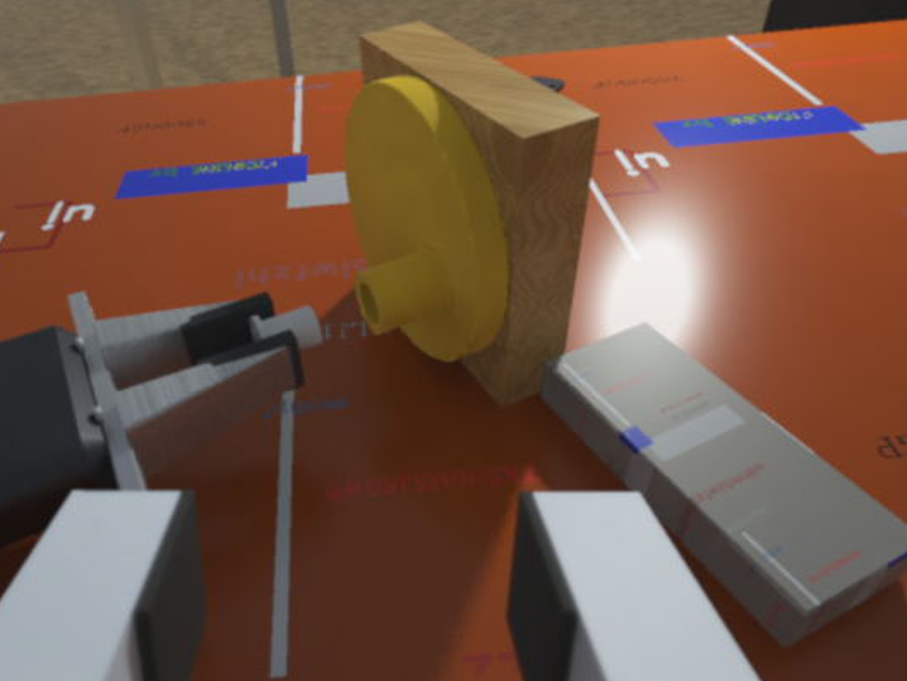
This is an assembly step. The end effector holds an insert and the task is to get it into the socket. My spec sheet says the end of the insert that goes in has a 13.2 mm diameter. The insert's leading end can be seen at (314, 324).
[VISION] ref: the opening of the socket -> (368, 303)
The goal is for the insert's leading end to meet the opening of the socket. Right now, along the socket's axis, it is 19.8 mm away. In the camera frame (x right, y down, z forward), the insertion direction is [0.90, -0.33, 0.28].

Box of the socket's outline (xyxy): [358, 282, 377, 324]
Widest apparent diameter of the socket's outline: 44 px
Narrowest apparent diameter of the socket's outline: 13 px
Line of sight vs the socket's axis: 72°
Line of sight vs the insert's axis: 77°
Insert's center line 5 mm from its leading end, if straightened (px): (300, 329)
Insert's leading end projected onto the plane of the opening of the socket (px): (368, 305)
